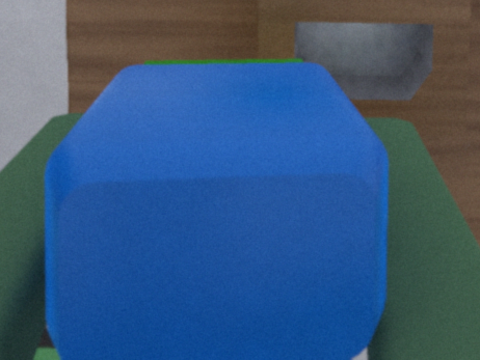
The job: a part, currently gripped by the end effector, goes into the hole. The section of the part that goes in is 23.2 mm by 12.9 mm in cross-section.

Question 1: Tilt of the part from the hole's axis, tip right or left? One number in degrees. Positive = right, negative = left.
-8.0

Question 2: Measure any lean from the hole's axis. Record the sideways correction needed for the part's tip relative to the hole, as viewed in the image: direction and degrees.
Right, 8.0°

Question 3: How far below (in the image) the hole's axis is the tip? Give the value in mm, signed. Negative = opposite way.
2.6

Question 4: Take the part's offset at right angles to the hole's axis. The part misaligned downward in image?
Yes

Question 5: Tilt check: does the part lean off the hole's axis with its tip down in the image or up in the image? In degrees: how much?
Down, 3.3°

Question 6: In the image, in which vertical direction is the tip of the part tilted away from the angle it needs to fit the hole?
Down

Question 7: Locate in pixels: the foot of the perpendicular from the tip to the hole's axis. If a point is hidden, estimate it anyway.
(369, 84)

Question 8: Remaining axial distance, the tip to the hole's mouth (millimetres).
Unclear from nearly end-on: about 8 to 21 mm. A look from the side would help.

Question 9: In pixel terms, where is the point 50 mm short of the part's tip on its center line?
(222, 253)

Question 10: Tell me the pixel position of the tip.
(224, 101)

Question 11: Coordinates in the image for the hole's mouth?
(363, 61)

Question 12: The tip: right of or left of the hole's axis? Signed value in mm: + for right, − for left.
-21.9

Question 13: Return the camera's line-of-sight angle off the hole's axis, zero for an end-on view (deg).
14.1°

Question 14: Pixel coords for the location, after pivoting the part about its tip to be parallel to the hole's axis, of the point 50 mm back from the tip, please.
(131, 293)

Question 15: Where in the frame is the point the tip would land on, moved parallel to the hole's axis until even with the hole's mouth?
(236, 76)

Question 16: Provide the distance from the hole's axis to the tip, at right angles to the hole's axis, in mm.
22.1 mm
